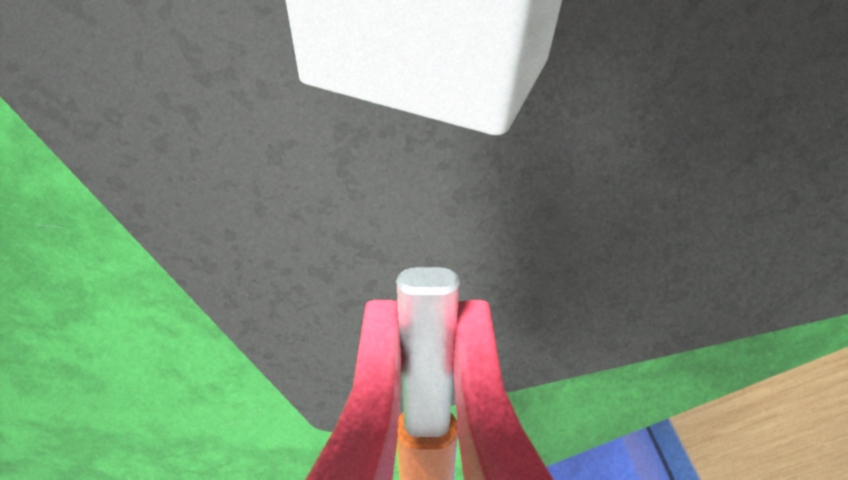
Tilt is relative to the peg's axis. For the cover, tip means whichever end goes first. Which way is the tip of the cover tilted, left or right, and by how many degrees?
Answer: Left, 2 degrees
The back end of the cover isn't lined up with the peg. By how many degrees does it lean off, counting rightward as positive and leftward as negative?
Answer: +2°
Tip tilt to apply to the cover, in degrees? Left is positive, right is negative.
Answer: -2°
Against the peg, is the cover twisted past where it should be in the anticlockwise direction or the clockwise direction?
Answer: clockwise
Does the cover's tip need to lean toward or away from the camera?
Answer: It needs to lean toward the camera.
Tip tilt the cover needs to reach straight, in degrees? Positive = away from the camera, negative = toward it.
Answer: -8°
